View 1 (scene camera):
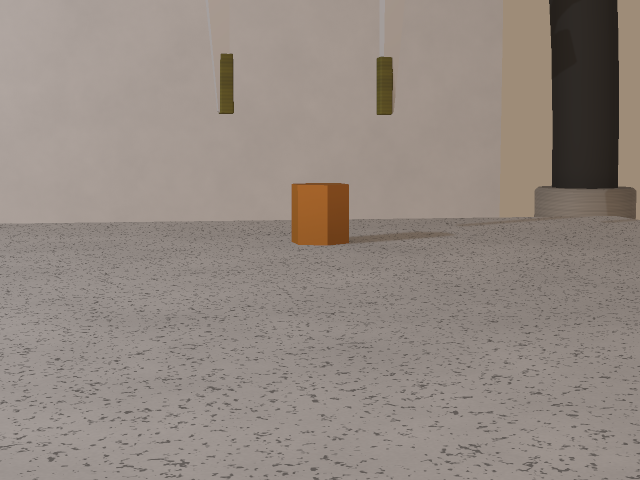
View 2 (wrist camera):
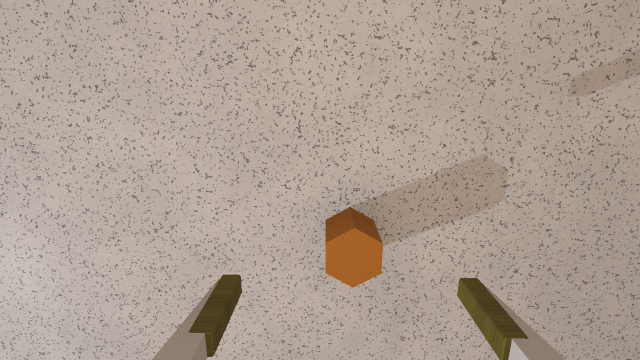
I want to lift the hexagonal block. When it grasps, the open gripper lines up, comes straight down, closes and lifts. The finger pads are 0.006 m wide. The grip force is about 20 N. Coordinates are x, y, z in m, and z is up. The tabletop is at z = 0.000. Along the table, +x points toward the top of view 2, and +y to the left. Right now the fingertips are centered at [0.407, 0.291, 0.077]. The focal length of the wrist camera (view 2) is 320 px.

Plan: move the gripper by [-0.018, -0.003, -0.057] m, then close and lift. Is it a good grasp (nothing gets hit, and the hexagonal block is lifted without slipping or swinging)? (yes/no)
yes

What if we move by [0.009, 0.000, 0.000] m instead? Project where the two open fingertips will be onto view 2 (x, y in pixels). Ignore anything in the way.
[240, 265] and [459, 268]

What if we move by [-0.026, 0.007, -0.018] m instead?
[239, 310] and [422, 313]

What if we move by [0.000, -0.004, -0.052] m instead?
[271, 233] and [427, 235]
